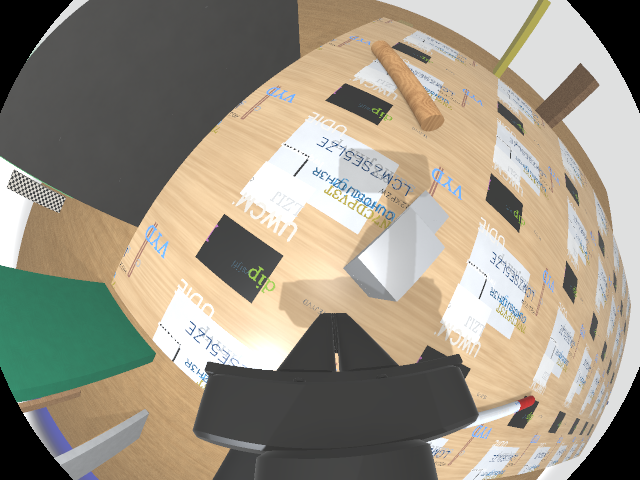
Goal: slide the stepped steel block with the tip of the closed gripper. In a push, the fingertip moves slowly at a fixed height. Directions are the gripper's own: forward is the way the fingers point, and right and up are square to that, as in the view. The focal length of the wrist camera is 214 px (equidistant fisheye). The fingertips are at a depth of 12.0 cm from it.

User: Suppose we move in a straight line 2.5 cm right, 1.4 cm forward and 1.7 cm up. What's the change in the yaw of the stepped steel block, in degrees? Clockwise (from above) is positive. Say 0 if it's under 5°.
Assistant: 0

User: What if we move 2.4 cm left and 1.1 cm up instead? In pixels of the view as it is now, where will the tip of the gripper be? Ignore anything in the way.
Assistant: (291, 301)

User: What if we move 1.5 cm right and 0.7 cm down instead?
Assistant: (357, 321)

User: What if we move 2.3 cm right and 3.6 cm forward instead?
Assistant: (361, 276)

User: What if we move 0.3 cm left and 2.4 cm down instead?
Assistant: (326, 338)

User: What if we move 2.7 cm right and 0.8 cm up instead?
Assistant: (379, 303)

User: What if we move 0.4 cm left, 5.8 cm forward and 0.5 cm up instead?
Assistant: (323, 256)

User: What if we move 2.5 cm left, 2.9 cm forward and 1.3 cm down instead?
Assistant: (296, 297)

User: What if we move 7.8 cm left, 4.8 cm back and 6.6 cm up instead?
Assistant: (108, 262)
